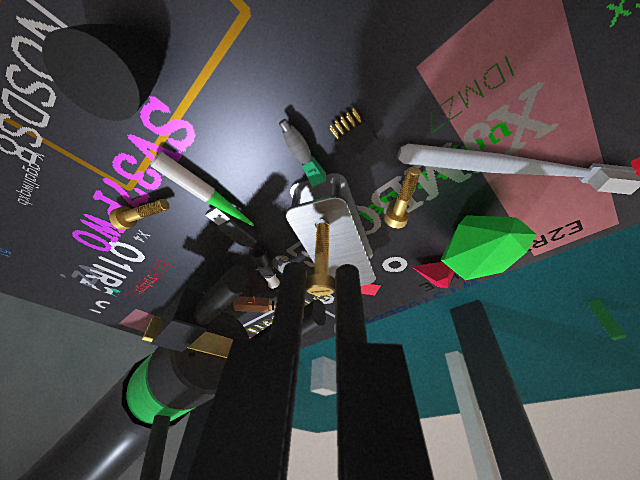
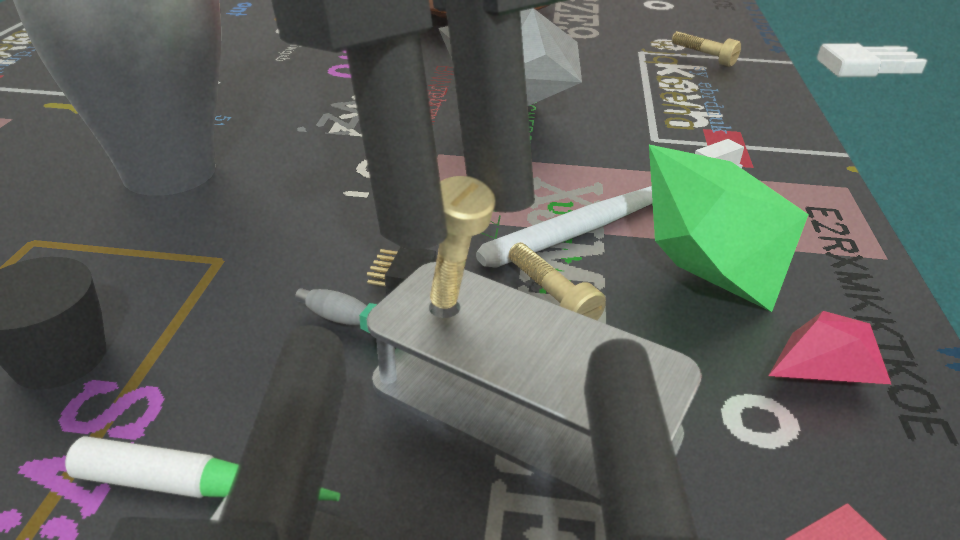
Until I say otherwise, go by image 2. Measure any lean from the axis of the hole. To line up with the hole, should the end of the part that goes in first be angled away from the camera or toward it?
toward
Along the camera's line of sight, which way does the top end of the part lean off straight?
Toward the camera
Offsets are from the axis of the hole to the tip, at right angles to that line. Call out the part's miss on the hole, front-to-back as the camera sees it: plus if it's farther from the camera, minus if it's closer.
+1.5 mm
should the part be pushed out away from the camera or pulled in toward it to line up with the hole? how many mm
pulled in toward the camera, 1.5 mm
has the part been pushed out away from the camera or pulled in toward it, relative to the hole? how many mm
pushed out away from the camera, 1.5 mm
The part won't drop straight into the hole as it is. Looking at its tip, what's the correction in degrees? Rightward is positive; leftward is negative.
+8°
